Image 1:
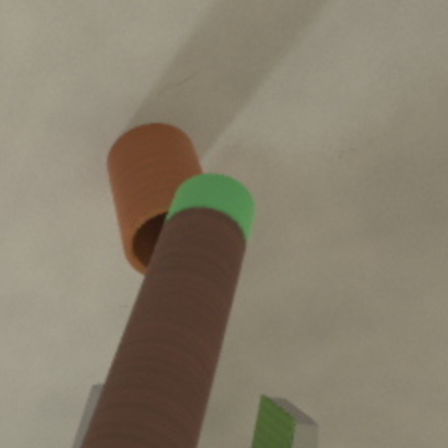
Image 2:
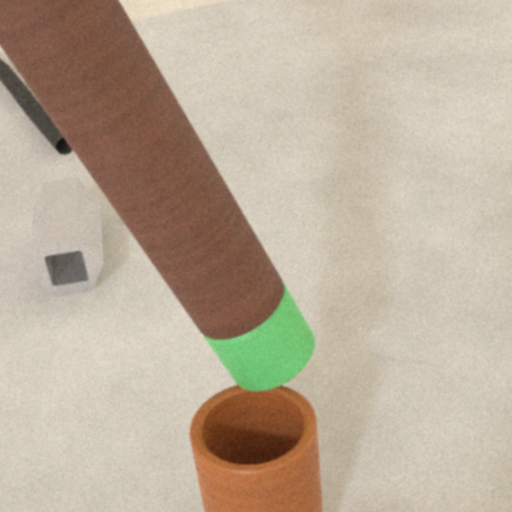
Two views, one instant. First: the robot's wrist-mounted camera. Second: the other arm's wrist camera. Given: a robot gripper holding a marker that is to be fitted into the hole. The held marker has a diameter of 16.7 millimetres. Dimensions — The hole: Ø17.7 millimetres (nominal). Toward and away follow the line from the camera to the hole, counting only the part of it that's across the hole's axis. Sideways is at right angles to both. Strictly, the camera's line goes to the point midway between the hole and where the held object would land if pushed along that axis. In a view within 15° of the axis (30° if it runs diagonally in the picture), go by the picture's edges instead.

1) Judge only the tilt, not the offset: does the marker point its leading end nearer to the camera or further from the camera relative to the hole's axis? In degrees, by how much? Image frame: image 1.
Further, 9°
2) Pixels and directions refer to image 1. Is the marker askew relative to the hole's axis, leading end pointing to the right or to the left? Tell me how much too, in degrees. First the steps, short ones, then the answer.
Leading end at [214, 205]
50 mm back along its center line: [167, 356]
If it were straight, that would be at [274, 375]
The difference has a component of 96.6 px to the left
At about 6.06 px/mm, that's 96.6 / 6.06 = 15.9 mm
Its tail end leans asin(15.9 / 50) = 19° that way, so its leading end points to the right
Answer: Right, 19°
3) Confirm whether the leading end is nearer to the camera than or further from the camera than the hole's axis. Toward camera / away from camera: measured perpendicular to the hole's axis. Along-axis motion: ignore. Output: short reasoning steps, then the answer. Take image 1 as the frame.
Image 1: leading end at [214, 205], hole at [173, 243]
Image 2: leading end at [275, 358], hole at [253, 423]
Let g be the gap along the axis, d the offset away from image 1's camera, and s the offset to the right in image 1
s ≈ 10.5 mm
In image 1 it looks -5.8 mm out along the axis: 0.63 g + 0.77 d - 0.03 s = -5.8
In image 2 it looks 11.1 mm out along the axis: 0.71 g - 0.64 d + 0.3 s = 11.1
Solving: g = 2.7 mm, d = -9.4 mm
Answer: Nearer
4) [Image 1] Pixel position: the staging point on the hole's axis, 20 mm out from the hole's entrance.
[189, 303]
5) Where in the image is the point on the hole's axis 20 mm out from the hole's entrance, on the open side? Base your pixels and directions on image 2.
[241, 333]
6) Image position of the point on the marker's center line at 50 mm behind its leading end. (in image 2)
[131, 134]
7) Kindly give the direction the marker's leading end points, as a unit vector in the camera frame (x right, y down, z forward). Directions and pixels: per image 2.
[0.39, 0.68, 0.62]
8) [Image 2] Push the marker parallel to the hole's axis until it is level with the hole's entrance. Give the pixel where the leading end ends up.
[276, 370]
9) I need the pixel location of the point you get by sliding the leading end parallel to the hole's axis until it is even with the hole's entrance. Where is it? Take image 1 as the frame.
[211, 197]
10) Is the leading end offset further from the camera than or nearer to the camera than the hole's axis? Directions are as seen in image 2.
Further
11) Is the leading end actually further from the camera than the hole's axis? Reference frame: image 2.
Yes
